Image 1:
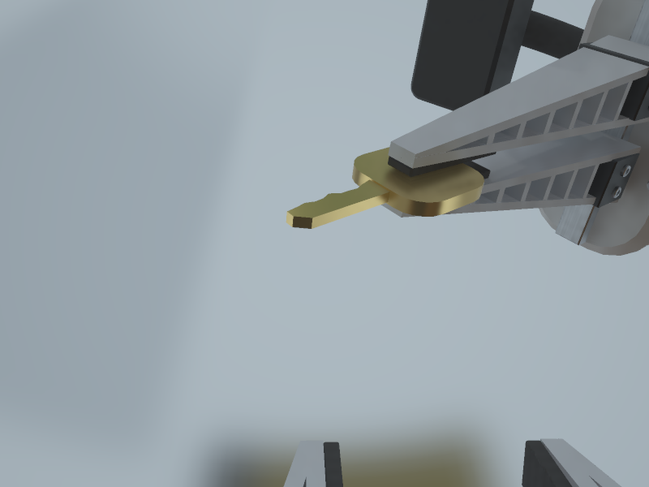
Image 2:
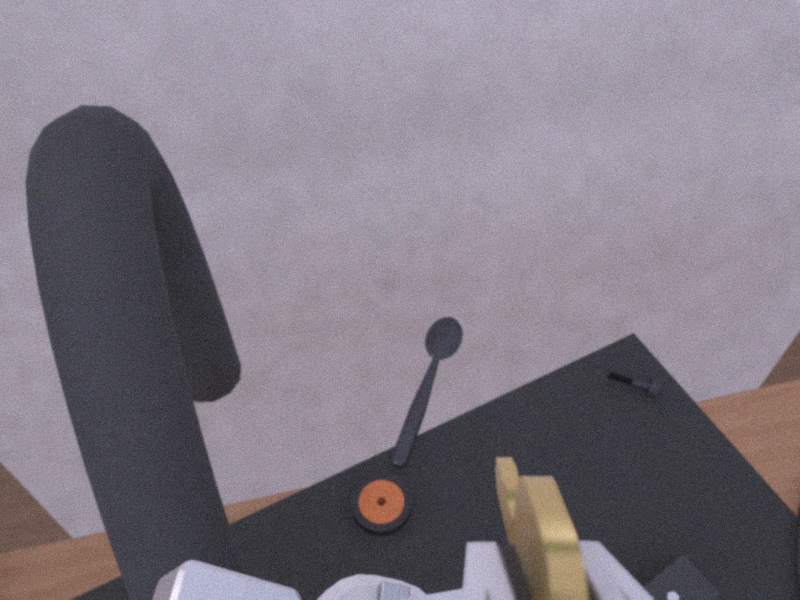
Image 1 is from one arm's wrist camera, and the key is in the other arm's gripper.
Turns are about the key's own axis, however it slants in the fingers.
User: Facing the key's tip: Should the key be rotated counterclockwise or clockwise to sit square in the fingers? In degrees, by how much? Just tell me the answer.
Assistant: 0.0 degrees
